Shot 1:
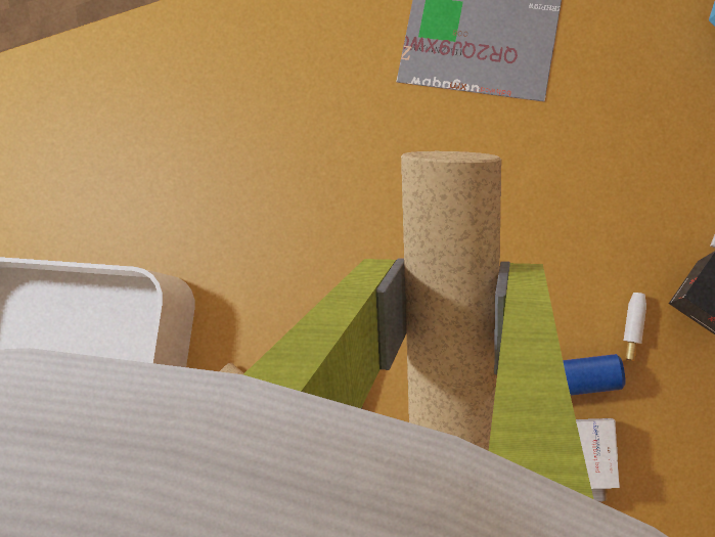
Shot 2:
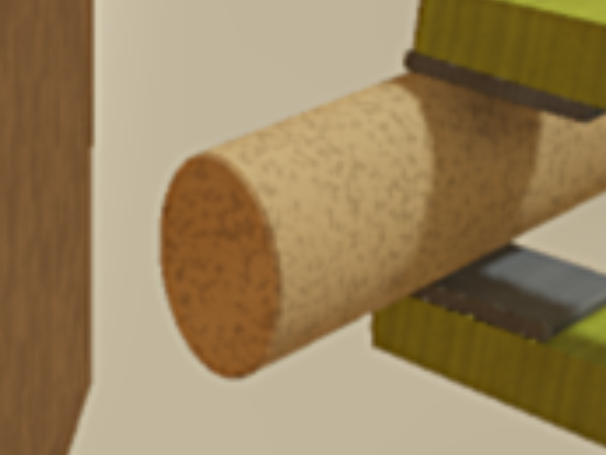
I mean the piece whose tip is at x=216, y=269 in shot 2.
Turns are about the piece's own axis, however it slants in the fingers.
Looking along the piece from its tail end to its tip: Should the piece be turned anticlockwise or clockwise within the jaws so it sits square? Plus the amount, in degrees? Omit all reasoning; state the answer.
anticlockwise, 14.3 degrees
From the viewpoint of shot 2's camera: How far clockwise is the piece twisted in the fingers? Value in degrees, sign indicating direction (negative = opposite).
-14.3
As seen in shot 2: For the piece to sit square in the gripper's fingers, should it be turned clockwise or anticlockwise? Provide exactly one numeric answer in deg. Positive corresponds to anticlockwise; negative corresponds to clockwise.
-14.3
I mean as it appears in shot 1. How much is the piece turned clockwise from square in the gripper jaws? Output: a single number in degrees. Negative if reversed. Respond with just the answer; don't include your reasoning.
14.3
